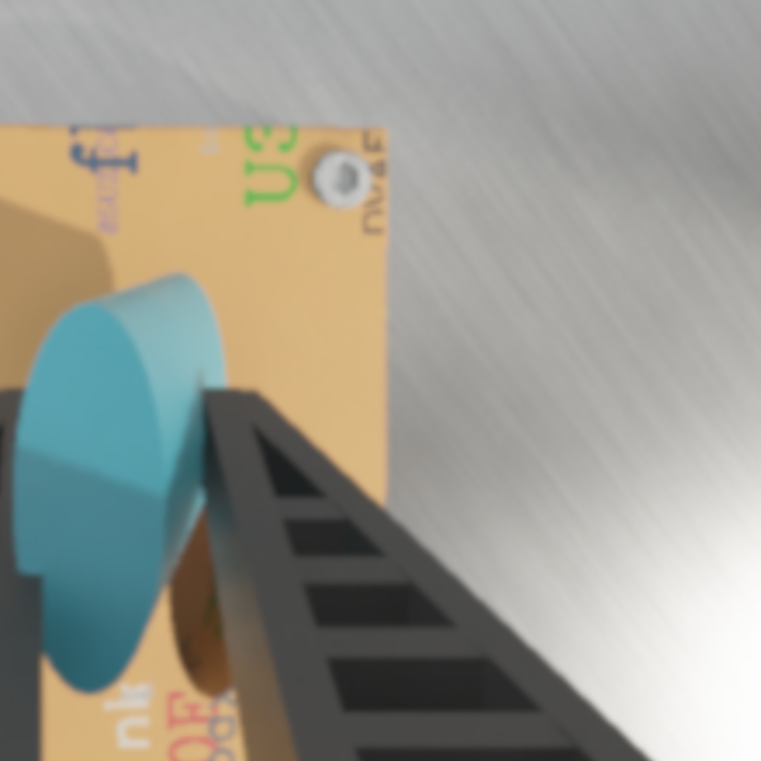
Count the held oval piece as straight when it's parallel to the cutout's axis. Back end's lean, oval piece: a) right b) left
b
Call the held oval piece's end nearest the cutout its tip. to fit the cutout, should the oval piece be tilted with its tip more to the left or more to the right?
left
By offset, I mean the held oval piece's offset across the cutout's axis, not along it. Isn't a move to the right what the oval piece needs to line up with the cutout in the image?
Yes
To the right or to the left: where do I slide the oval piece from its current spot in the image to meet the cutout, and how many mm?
To the right, 6 mm
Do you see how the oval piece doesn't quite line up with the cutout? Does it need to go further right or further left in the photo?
It needs to go further right.
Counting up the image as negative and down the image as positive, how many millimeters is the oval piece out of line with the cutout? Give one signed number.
-21 mm
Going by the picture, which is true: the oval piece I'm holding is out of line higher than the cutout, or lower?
higher
